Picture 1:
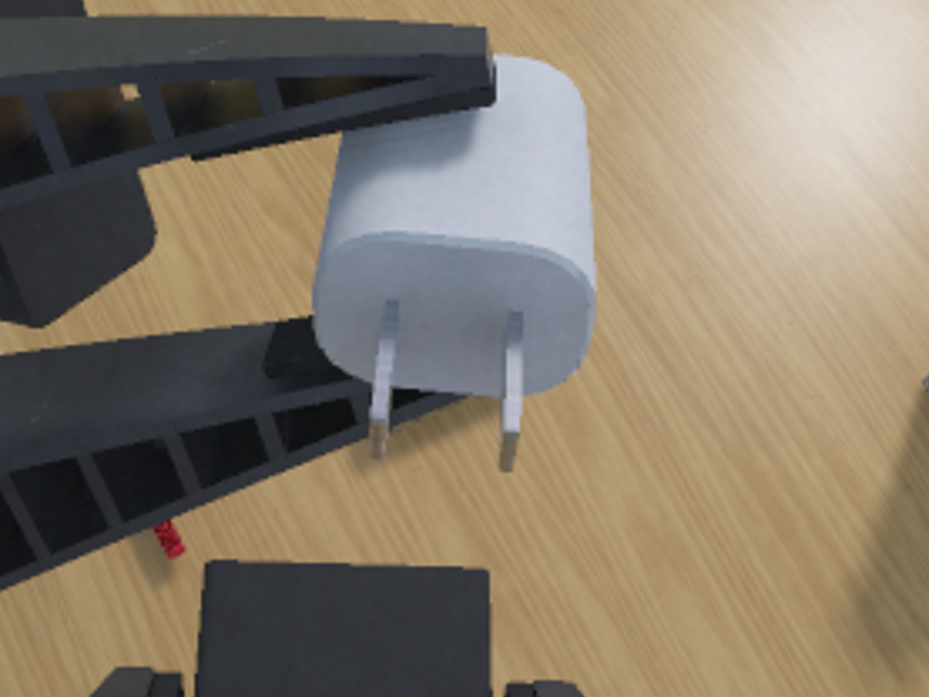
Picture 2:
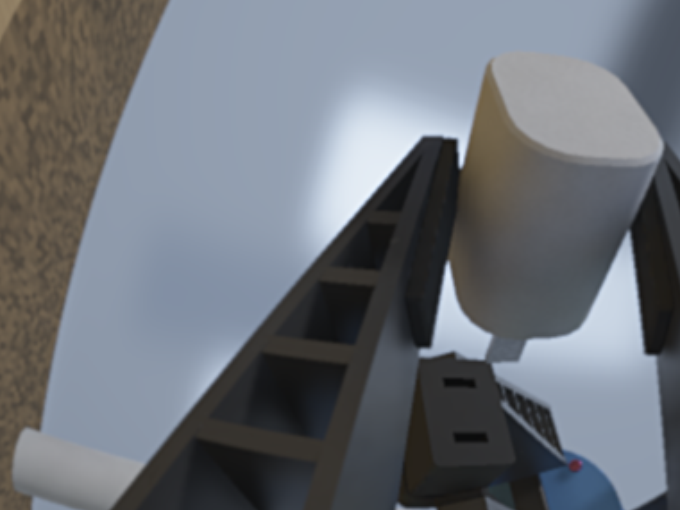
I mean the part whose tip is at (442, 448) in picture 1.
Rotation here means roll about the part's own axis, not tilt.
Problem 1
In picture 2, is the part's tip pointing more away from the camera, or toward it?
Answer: away
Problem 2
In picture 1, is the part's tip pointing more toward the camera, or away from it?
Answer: toward
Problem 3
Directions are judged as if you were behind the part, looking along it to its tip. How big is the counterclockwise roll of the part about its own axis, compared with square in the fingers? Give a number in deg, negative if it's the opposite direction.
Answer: 16
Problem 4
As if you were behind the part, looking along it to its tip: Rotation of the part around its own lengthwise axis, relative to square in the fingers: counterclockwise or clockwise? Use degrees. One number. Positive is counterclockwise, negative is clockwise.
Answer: 16
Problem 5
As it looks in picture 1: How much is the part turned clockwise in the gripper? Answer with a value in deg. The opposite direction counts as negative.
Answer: 16
